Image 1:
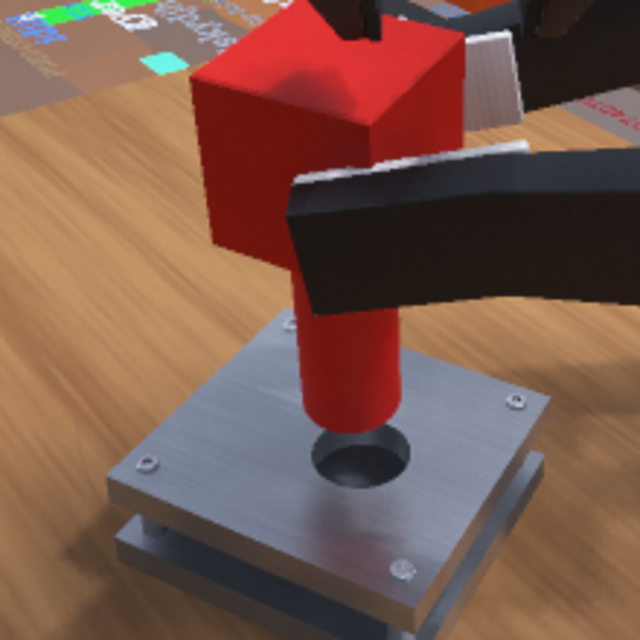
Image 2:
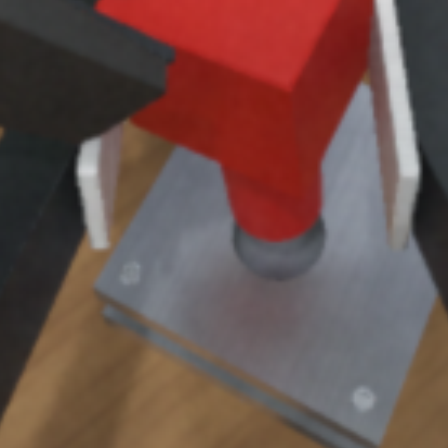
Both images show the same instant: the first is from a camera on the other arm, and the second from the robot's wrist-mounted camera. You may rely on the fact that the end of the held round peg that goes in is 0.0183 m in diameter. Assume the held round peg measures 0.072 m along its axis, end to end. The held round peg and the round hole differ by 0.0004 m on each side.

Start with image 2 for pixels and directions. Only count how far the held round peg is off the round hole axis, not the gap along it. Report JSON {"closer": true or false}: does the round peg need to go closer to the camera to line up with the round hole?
{"closer": true}

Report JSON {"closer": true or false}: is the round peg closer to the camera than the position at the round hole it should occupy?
{"closer": false}

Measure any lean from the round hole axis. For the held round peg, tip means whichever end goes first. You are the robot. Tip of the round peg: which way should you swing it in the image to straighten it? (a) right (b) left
b
